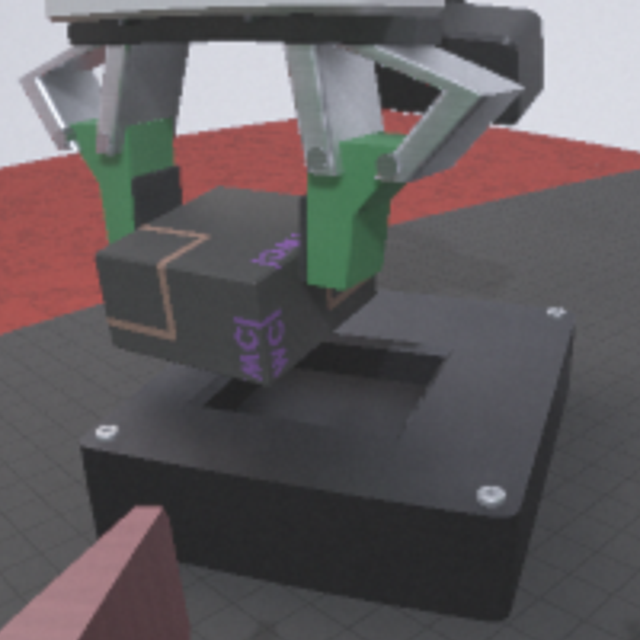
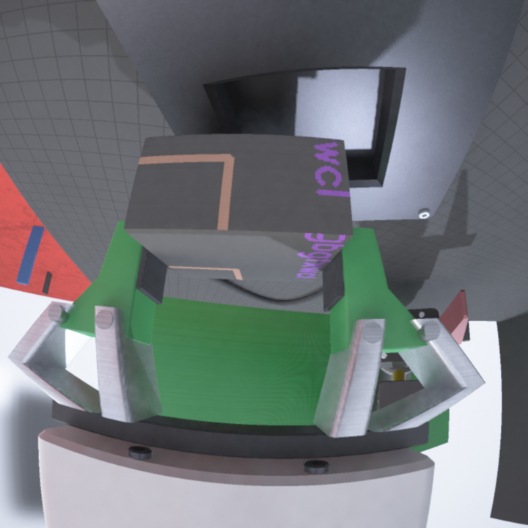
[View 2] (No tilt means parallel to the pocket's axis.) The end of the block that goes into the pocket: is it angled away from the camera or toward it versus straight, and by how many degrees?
Toward the camera, 7.6°

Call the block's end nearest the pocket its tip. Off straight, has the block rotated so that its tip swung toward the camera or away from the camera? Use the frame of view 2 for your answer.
Toward the camera

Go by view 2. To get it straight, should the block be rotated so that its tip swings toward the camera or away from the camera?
Away from the camera

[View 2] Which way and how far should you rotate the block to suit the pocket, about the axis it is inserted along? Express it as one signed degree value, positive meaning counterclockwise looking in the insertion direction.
+11.7°

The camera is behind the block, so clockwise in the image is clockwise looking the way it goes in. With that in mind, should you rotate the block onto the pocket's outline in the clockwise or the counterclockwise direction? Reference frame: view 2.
Rotate it in the counterclockwise direction.

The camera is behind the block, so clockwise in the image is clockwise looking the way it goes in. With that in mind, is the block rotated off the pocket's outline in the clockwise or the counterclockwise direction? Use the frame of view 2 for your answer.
It's rotated off in the clockwise direction.

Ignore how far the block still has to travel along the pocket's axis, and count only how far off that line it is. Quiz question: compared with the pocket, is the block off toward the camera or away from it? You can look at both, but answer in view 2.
Away from it

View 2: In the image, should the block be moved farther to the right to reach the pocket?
Yes
